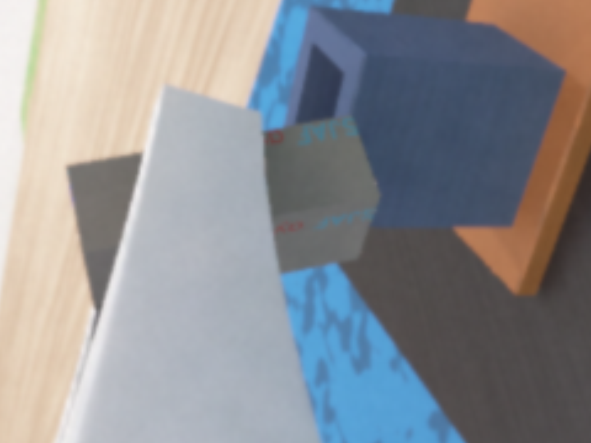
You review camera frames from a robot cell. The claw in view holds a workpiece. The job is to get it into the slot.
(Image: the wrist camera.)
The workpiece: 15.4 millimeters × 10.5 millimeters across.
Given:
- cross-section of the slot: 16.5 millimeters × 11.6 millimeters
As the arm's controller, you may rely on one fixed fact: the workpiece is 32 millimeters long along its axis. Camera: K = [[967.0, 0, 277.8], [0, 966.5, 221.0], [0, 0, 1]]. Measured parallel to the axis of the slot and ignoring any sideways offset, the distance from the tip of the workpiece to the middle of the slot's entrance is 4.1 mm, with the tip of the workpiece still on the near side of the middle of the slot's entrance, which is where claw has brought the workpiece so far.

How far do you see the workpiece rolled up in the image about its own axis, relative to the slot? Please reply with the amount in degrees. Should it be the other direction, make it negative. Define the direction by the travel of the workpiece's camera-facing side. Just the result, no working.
-31
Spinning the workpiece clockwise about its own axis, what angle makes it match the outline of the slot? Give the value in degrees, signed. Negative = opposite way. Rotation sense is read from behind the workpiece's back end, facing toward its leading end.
-31
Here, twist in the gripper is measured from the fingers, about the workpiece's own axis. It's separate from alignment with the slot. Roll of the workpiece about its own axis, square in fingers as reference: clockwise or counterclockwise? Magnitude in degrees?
clockwise, 18 deg
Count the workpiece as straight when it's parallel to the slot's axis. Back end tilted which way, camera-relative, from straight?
Away from the camera.
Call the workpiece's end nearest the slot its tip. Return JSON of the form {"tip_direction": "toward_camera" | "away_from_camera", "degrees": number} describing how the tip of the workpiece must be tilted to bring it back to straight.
{"tip_direction": "away_from_camera", "degrees": 10}
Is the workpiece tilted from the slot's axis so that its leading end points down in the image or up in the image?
up
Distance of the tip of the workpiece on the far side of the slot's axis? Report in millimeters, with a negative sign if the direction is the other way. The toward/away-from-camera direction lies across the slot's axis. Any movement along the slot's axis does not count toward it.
-21.3
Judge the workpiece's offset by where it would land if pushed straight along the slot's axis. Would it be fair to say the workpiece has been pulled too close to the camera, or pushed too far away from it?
pulled
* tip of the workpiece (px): [355, 189]
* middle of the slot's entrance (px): [314, 113]
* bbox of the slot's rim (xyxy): [288, 41, 344, 187]
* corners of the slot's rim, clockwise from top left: [312, 41], [344, 72], [317, 187], [288, 150]
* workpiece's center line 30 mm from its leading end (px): [95, 239]
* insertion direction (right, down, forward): [0.92, 0.01, 0.38]
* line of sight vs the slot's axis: 66 deg
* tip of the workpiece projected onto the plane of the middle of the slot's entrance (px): [387, 190]
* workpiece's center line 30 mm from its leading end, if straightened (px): [96, 184]
